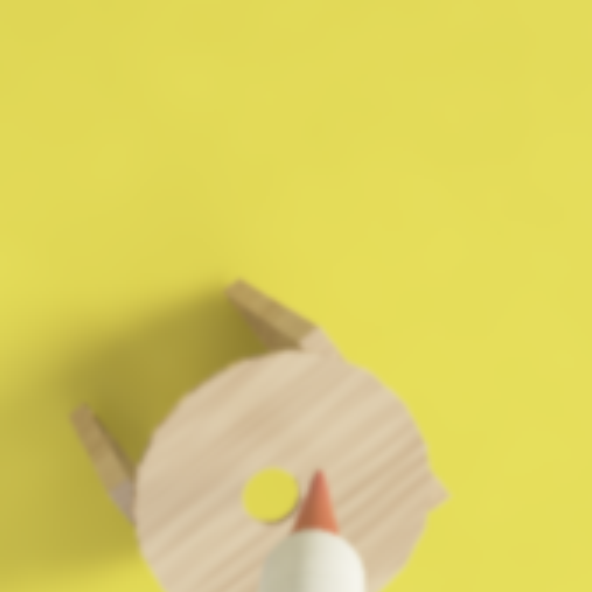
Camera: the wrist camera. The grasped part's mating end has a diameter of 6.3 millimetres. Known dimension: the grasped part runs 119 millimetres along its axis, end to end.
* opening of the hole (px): (271, 496)
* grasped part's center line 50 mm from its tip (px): (311, 574)
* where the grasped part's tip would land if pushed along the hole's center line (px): (313, 470)

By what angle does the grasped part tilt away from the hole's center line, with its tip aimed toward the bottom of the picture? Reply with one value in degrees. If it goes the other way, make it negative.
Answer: 2

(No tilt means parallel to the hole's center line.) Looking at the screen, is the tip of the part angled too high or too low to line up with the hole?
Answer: Too low

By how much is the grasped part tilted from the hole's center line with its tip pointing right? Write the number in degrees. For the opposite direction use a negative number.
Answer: 14

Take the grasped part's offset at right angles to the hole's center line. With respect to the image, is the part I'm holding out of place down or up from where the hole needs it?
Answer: up

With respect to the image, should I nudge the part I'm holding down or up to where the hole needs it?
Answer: down
